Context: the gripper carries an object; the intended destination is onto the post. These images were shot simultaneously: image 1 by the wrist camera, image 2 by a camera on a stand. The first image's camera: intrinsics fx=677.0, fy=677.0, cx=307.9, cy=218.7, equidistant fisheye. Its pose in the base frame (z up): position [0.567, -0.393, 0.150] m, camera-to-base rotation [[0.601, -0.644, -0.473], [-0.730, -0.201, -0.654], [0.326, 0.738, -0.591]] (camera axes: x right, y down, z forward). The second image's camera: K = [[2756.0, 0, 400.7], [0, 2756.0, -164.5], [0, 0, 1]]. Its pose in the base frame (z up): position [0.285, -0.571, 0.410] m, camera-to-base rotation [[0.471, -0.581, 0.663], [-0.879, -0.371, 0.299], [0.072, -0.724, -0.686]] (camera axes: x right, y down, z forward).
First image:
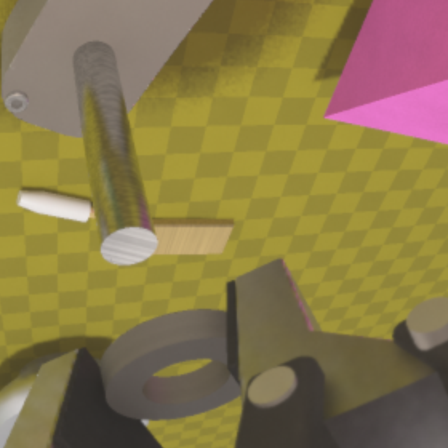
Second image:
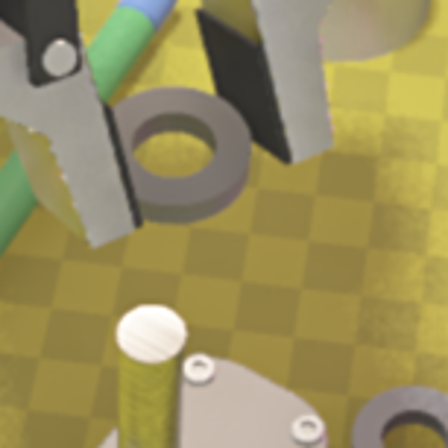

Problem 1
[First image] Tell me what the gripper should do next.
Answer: Shift the object 3.5 mm to the left and 9.0 mm away from the viewer. Then guide it straight on.
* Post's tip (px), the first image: (129, 246)
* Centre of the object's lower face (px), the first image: (178, 354)
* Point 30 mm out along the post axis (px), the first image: (166, 405)
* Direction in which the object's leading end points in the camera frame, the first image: [-0.33, -0.74, 0.59]
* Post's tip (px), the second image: (151, 334)
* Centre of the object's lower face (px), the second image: (173, 165)
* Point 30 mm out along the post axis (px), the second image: (153, 204)
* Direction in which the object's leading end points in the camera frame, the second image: [-0.07, 0.72, 0.69]
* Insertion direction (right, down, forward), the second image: [-0.07, 0.72, 0.69]
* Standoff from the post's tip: 27.3 mm
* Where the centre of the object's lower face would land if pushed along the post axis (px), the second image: (170, 283)
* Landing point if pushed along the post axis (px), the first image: (142, 207)
